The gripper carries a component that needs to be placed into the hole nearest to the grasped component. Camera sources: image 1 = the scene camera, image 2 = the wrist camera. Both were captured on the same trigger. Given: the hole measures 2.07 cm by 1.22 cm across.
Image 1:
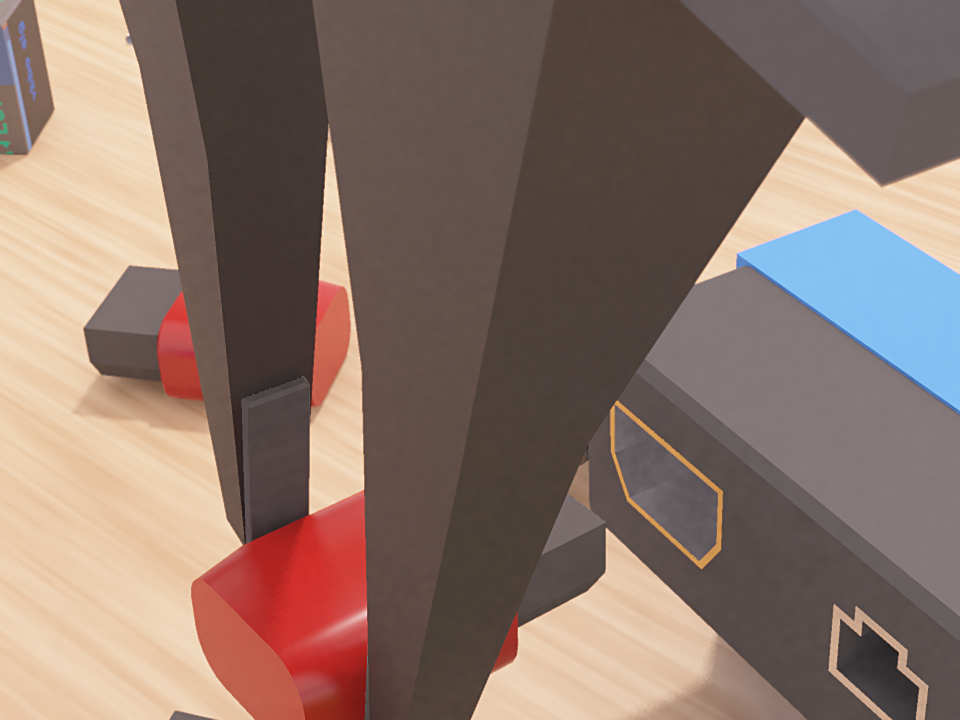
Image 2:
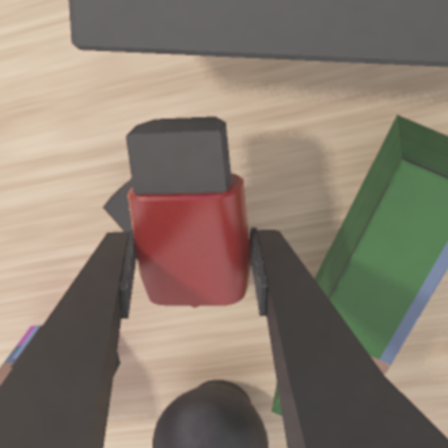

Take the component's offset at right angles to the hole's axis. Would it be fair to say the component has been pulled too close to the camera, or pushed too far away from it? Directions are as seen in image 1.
pulled

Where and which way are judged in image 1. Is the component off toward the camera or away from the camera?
toward the camera

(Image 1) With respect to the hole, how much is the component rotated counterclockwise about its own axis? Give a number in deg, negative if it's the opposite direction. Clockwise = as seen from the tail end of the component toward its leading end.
0

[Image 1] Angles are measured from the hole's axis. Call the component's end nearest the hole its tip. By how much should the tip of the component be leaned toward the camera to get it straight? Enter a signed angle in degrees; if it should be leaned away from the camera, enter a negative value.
5°

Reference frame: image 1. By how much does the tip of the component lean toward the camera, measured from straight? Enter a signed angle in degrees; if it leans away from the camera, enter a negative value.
-5°

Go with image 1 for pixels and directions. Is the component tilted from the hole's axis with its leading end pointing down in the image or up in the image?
up

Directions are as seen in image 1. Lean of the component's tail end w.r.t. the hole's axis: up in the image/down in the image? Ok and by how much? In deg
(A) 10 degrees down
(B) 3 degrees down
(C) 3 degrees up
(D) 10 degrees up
B
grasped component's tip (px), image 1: x=549, y=518
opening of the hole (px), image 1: x=664, y=488
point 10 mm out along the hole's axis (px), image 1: x=593, y=518
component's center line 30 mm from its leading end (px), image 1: x=324, y=631
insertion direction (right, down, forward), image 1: [0.86, -0.32, 0.40]
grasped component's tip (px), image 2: x=178, y=124
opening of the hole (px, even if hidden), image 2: x=173, y=39
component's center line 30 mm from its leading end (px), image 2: x=194, y=253
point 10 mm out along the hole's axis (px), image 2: x=174, y=86
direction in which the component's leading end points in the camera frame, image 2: [-0.10, -0.94, -0.32]
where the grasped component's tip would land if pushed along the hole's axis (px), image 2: x=177, y=44
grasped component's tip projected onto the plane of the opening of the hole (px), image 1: x=674, y=466

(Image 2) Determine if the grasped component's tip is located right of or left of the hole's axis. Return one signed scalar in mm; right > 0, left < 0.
0.8

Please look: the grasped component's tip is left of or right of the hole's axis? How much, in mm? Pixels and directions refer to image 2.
right, 0.8 mm
